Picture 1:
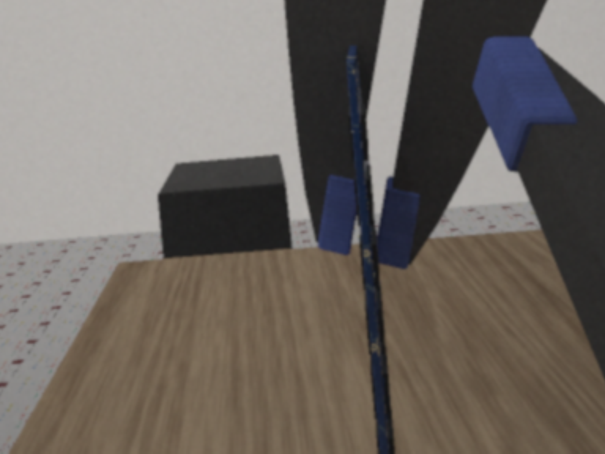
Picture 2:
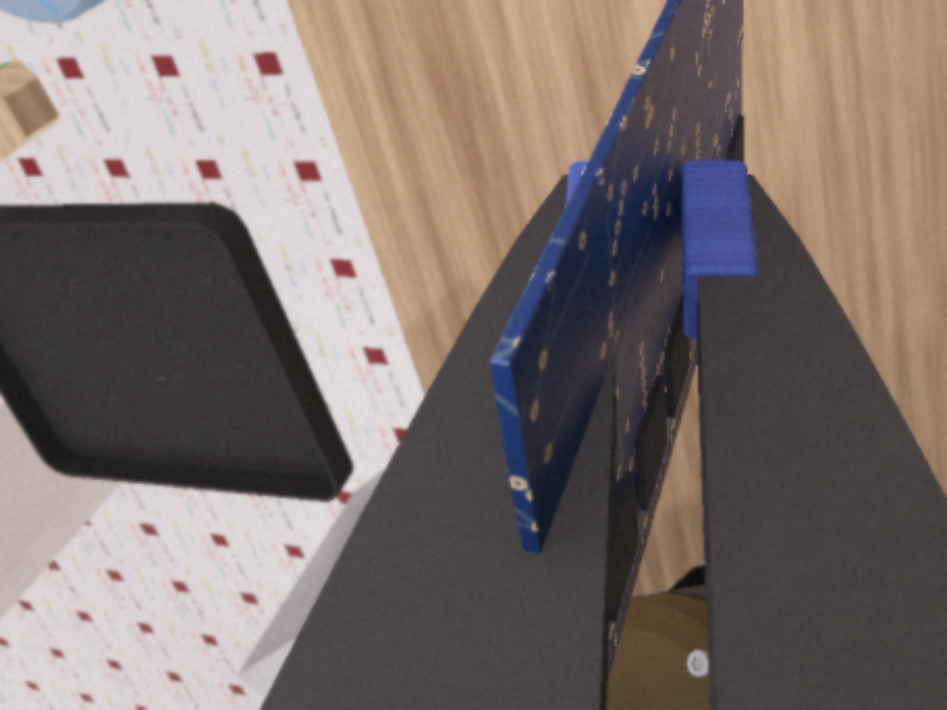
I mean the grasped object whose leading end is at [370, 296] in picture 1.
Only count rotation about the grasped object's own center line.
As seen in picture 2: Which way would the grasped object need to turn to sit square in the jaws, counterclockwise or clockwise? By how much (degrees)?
counterclockwise, 14°
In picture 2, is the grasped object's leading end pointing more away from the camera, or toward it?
away
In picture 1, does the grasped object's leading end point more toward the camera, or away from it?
toward
